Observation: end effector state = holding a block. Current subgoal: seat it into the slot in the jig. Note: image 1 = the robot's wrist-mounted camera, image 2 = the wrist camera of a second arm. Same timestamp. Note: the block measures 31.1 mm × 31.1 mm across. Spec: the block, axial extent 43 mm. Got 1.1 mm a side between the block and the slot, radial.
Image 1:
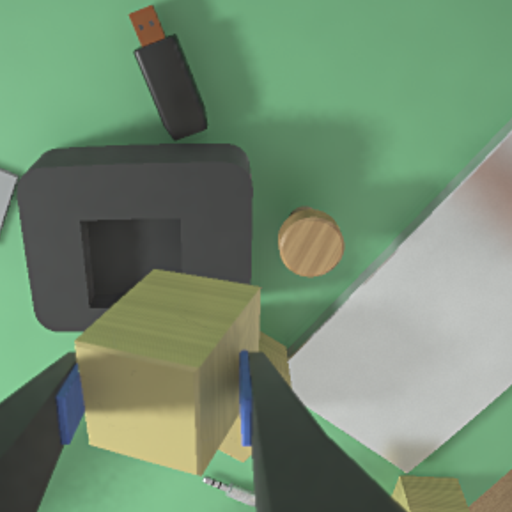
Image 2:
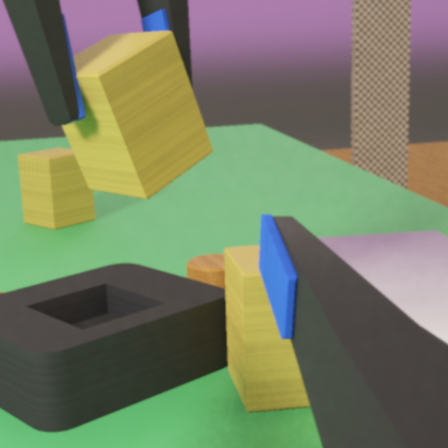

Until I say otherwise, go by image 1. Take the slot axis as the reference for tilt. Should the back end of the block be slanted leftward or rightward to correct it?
It should be slanted rightward.
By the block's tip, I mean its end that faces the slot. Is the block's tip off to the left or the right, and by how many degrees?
The right, 21°
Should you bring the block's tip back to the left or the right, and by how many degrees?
The left, 21°
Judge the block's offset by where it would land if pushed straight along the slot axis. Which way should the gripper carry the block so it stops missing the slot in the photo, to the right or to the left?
It should carry it to the left.
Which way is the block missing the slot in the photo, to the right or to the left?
It's missing it to the right.
